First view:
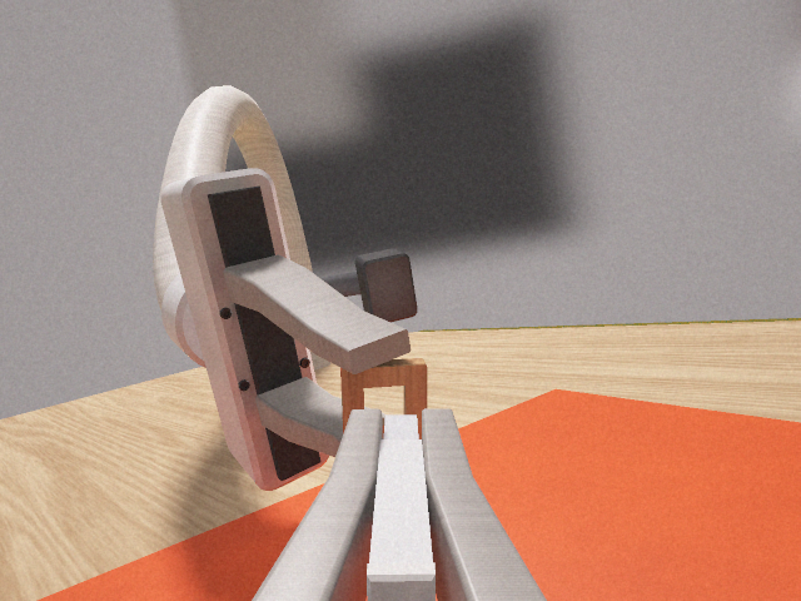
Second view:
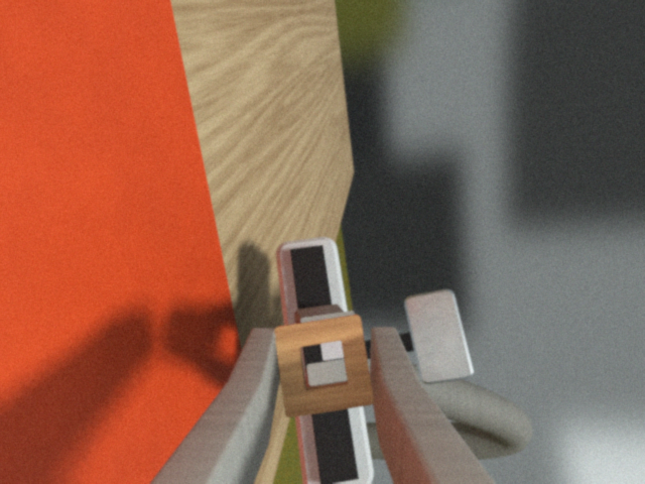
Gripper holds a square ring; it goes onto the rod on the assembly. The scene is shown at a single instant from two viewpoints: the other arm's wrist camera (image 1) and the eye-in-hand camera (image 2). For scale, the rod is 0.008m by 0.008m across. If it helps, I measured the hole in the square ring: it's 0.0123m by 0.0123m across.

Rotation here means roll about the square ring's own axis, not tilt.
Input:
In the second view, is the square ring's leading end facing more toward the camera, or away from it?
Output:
Away
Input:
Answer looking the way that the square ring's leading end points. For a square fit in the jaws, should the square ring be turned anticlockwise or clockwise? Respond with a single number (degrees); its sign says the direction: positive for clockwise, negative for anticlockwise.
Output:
8.2
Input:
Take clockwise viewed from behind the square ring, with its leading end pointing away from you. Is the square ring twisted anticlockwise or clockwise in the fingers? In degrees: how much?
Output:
Anticlockwise, 8.2 degrees
